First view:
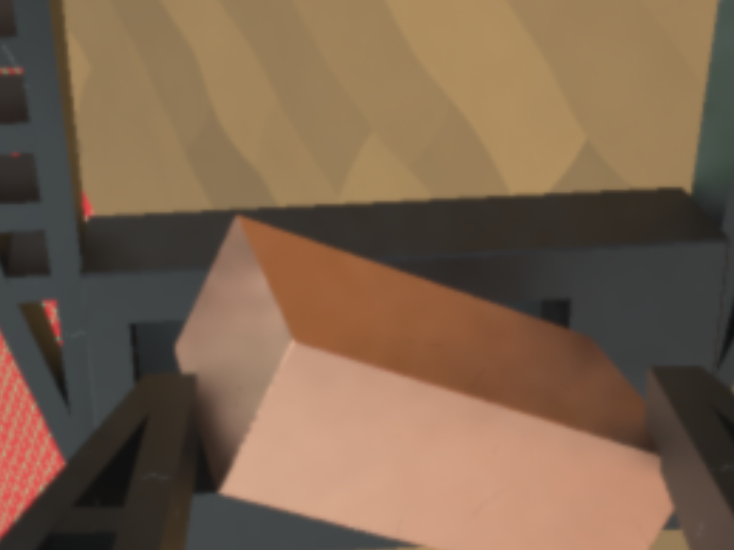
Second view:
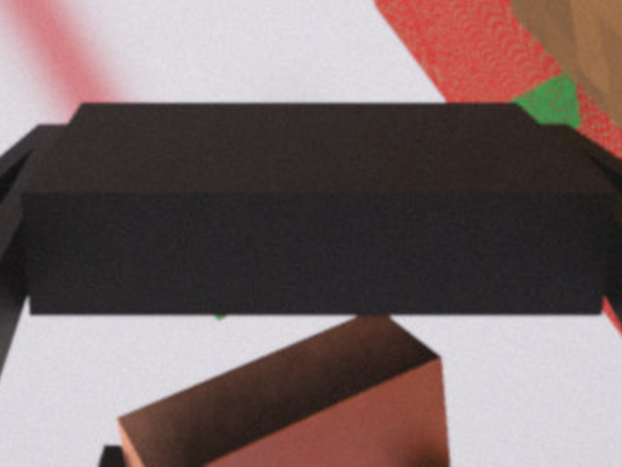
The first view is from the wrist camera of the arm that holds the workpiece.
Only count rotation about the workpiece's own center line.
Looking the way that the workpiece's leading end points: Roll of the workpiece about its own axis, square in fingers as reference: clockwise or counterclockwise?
Clockwise
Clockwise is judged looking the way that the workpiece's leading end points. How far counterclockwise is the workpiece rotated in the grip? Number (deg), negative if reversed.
-26.5
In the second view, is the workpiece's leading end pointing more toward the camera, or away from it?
Toward
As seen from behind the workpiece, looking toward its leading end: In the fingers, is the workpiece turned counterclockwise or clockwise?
Clockwise
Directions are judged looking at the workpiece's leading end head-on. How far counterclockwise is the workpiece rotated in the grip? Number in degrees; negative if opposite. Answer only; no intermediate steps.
26.5
